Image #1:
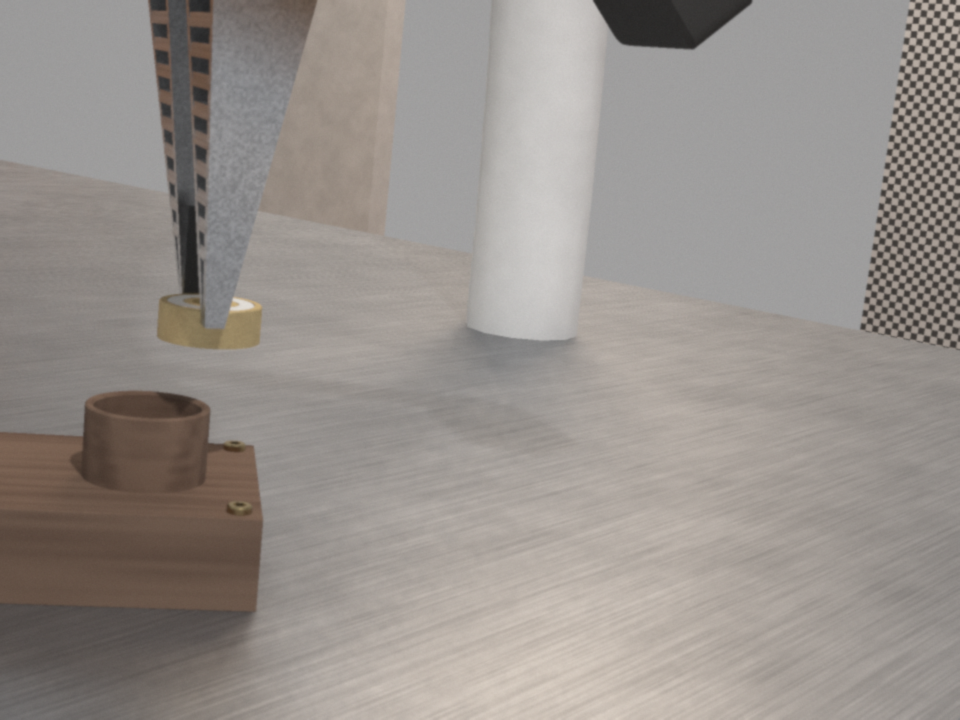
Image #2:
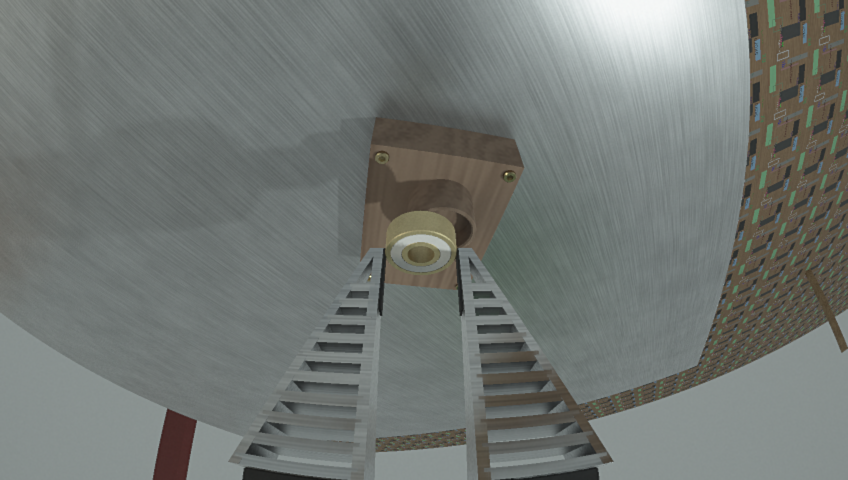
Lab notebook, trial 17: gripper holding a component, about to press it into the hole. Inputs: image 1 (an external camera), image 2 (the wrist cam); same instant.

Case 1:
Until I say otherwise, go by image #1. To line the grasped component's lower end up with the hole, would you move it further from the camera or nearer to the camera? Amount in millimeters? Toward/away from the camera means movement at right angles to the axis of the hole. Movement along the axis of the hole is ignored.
nearer, 12 mm
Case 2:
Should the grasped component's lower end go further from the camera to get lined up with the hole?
no
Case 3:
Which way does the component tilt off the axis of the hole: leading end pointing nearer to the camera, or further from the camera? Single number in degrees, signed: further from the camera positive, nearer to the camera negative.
0
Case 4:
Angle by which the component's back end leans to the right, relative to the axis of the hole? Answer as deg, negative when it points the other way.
0
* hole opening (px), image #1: [148, 404]
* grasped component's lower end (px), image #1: [208, 338]
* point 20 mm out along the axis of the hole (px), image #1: [153, 326]
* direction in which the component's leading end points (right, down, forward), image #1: [-0.10, 0.98, 0.19]
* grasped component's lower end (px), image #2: [420, 235]
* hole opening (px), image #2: [441, 232]
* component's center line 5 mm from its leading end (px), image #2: [420, 245]
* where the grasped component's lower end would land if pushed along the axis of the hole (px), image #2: [420, 207]
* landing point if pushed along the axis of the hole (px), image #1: [204, 397]
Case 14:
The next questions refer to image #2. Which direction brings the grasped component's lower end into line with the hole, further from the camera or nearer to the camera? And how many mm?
further, 16 mm
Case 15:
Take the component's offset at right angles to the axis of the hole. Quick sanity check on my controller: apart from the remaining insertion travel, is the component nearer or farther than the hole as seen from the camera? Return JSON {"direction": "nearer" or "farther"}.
{"direction": "nearer"}
